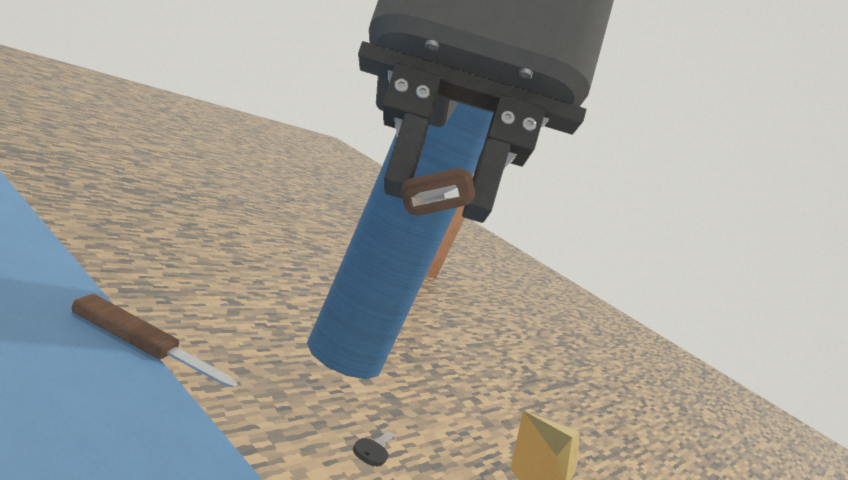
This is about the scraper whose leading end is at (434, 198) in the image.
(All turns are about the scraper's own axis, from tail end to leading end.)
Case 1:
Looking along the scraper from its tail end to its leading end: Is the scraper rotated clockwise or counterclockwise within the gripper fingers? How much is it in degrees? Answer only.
29° clockwise
